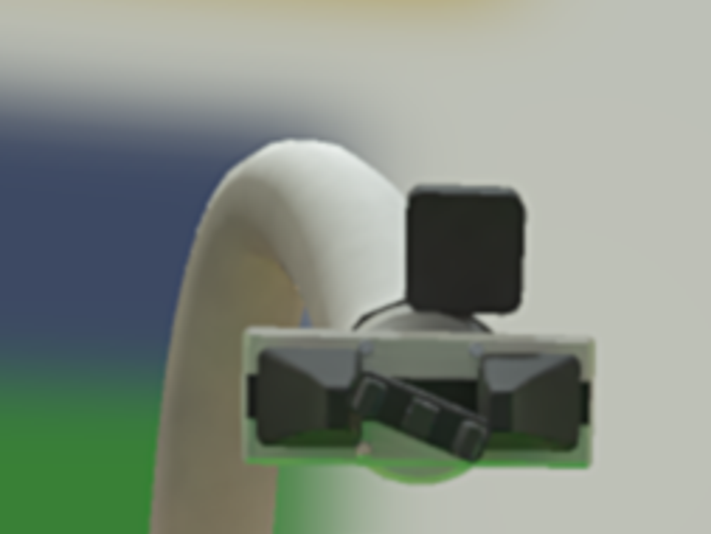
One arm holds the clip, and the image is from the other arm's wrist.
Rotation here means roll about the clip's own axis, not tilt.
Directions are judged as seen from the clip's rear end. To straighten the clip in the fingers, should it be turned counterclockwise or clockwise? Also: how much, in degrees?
23 deg clockwise
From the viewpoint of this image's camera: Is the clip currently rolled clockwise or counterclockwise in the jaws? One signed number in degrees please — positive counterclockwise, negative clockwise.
-23
